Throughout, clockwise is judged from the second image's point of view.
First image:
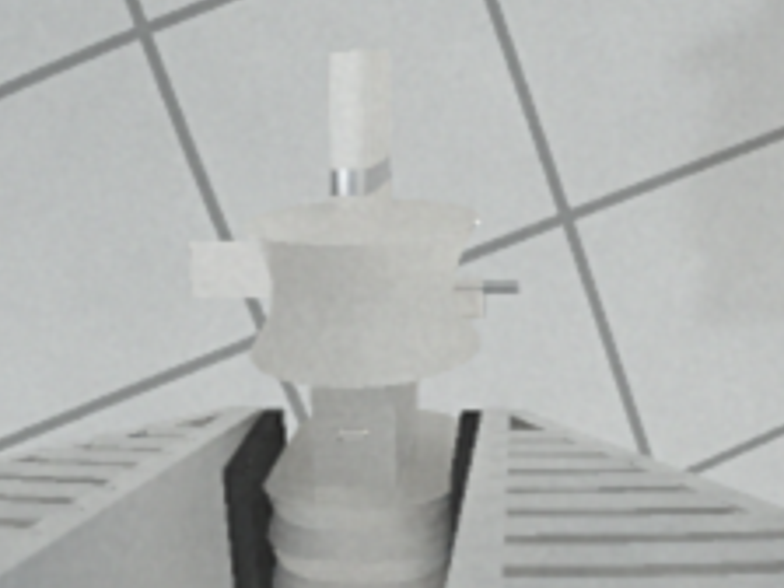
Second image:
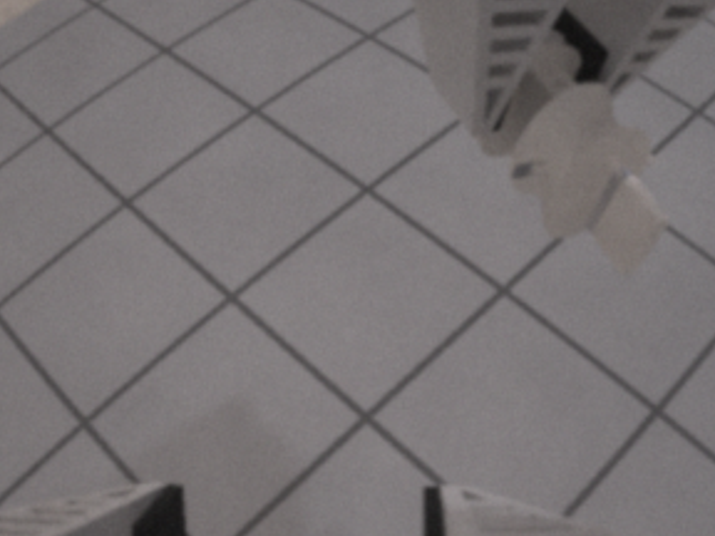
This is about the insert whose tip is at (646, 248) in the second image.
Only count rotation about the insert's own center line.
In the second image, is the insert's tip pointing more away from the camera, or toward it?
Toward
